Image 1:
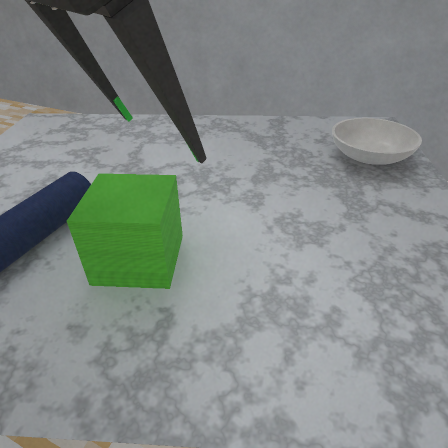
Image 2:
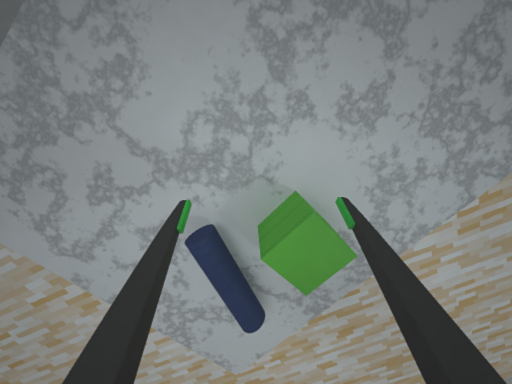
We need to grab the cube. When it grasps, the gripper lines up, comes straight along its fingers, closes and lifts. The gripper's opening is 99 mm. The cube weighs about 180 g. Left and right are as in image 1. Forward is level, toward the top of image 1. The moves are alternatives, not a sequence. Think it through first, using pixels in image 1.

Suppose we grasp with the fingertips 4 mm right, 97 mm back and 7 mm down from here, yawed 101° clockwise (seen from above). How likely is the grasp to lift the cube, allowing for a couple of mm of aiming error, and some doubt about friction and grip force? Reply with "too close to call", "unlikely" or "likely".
Open fingertips: [63, 244] and [219, 194]
Their height above the table: 63 mm
Way in: clear.
Between the pads: nothing. They close 4 mm short of it.
Answer: unlikely

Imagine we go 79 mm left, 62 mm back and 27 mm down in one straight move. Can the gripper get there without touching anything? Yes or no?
Path of the gripper's tip: [161, 137] to [45, 211]
Height above the table: 71 mm to 43 mm
After 42 mm, a finger hits the cube at [151, 194].
Answer: No

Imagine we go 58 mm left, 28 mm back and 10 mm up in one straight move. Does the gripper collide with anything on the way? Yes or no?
Path of the gripper's tip: [161, 137] to [76, 142]
Height above the table: 71 mm to 80 mm
Nothing is in the way.
Answer: No

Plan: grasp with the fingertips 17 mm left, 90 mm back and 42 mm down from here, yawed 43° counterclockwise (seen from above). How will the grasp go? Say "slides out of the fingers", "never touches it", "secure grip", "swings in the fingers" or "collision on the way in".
Open fingertips: [57, 246] and [197, 255]
Their height above the table: 29 mm
Way in: clear.
The fingers overlap it by 25 mm from their tips.
Width at the pads: 58 mm
Once gripped, the pads press on it head-on.
Weight: about 180 g
Center of mass: [133, 229]
The pads can hold that.
Answer: secure grip

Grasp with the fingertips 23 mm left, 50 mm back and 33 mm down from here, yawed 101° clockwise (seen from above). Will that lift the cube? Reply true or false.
Open fingertips: [59, 227] and [187, 188]
Their height above the table: 38 mm
Way in: clear.
The fingers overlap it by 24 mm from their tips.
They meet a corner or a slope.
That's too steep for friction to hold.
Answer: false

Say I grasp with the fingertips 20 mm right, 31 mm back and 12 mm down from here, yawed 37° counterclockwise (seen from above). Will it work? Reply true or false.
Open fingertips: [123, 163] and [248, 175]
Their height above the table: 59 mm
Way in: clear.
Between the pads: nothing. They close 6 mm to the side of it.
Answer: false
